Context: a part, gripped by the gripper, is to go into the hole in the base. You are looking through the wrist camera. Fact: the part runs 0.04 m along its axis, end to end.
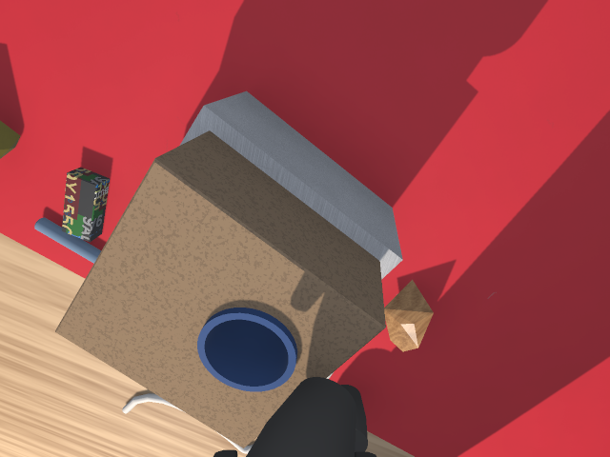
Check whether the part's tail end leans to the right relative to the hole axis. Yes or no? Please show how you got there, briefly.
Leading end at x=325, y=402
20 mm back along its center line: x=306, y=450
If it were straight, that would be at x=320, y=454
The difference has a component of 14.1 px to the left
At about 3.18 px/mm, that's 14.1 / 3.18 = 4.4 mm
Its tail end leans asin(4.4 / 20) = 13° that way, so its leading end points to the right
Answer: no
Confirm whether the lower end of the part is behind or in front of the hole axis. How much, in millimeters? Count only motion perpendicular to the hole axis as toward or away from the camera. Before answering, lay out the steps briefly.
Leading end at x=325, y=402, hole at x=246, y=354
Gap along the axis ≈ 4.4 mm
Pushed straight in, it lands at x=326, y=392
Its miss has a component of 17.9 px away from the viewer
Scale that way ≈ 1.99 px/mm
Offset = 17.9 / 1.99 = 9.0 mm
Answer: 9.0 mm behind
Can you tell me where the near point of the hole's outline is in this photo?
x=251, y=321
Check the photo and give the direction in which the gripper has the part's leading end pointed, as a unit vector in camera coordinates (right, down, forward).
[0.35, -0.37, 0.86]
